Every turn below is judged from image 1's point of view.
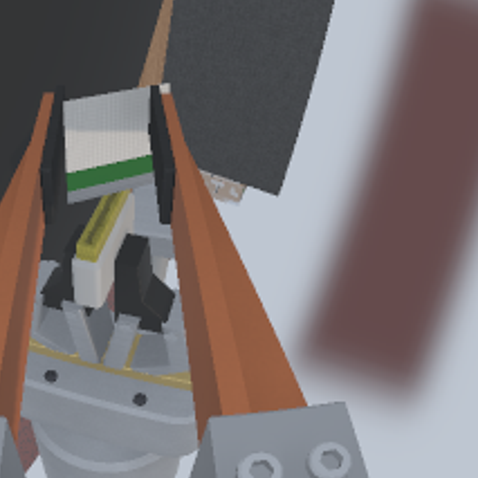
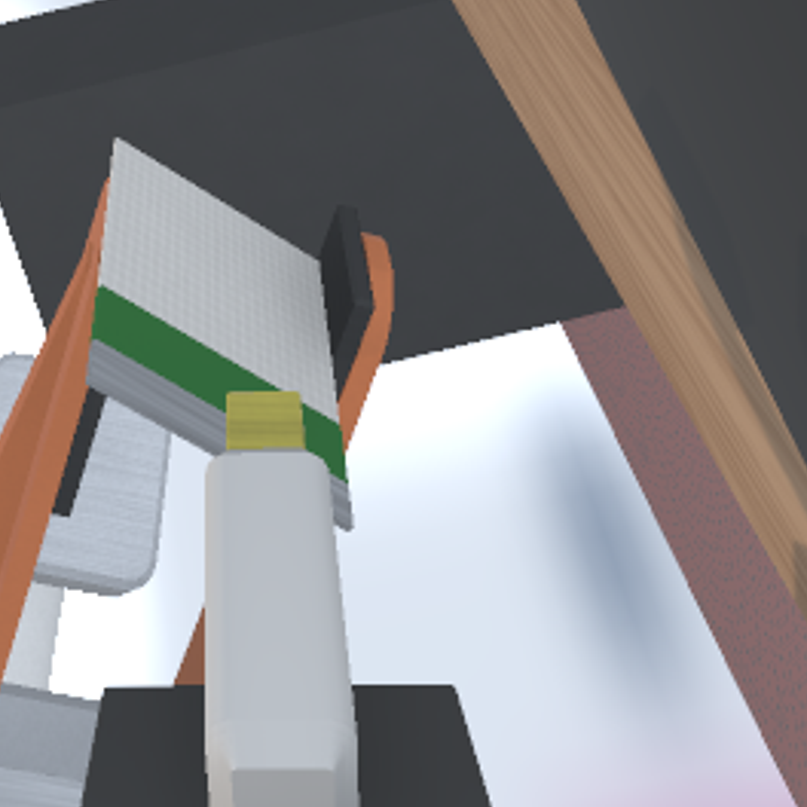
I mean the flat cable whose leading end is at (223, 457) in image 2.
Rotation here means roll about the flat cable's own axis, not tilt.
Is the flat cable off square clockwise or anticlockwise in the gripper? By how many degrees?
Anticlockwise, 22 degrees
